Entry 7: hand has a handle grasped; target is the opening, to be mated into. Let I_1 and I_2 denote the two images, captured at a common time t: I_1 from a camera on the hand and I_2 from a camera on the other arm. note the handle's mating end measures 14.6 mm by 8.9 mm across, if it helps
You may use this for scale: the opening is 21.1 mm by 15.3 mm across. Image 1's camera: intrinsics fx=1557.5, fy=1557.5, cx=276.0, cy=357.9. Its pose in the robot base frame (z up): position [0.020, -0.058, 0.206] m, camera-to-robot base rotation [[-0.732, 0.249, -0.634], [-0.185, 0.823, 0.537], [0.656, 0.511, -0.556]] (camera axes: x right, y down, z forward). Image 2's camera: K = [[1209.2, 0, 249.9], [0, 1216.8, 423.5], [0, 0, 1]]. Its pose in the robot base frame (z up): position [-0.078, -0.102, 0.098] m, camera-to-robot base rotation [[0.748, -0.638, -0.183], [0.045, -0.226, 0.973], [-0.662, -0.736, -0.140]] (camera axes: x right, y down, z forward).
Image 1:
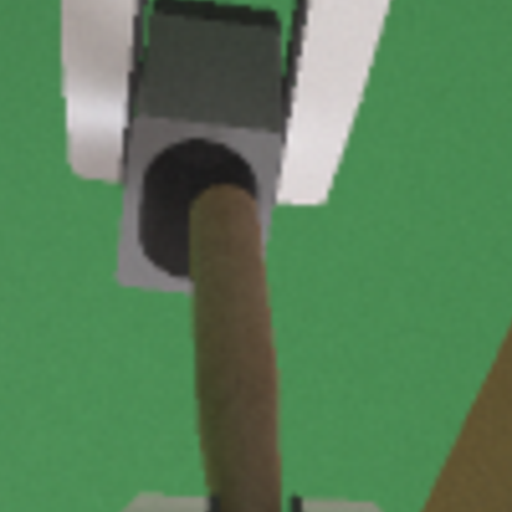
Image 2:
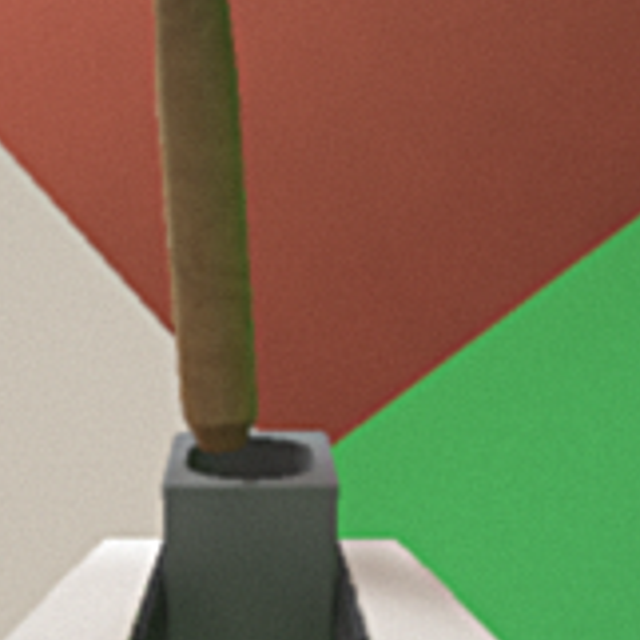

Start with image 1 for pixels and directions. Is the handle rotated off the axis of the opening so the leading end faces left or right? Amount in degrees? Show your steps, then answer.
Leading end at (222, 221)
50 mm back along its center line: (241, 449)
If it were straight, that would be at (211, 448)
The difference has a component of 29.7 px right
At about 9.57 px/mm, that's 29.7 / 9.57 = 3.1 mm
Its back end leans asin(3.1 / 50) = 4° that way, so its leading end points left
So: left, 4 deg
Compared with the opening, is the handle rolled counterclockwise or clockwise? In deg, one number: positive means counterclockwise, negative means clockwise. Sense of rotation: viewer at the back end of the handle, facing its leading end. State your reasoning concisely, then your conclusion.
Across its leading end, its midline runs from (202, 221) to (243, 221)
Matched to the opening, that would run from (202, 219) to (243, 223)
So it's rolled about 6° counterclockwise
So: 6
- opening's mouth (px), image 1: (197, 211)
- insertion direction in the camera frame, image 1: [-0.01, -0.55, 0.84]
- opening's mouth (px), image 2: (250, 457)
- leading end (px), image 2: (221, 443)
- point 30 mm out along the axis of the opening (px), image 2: (250, 200)
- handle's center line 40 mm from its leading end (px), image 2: (197, 94)
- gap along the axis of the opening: 1.6 mm
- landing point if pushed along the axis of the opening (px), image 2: (221, 456)
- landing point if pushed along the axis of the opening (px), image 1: (223, 215)
